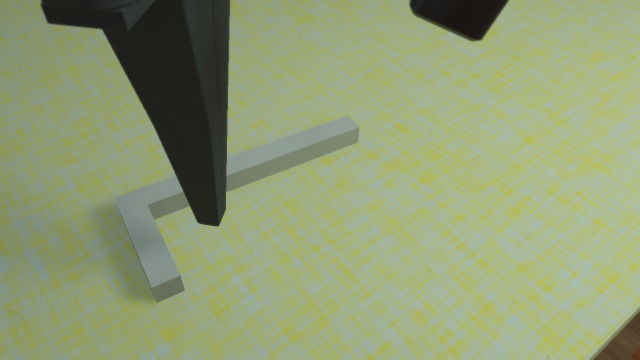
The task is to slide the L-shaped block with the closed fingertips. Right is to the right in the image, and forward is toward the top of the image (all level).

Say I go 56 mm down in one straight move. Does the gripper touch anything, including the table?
Yes
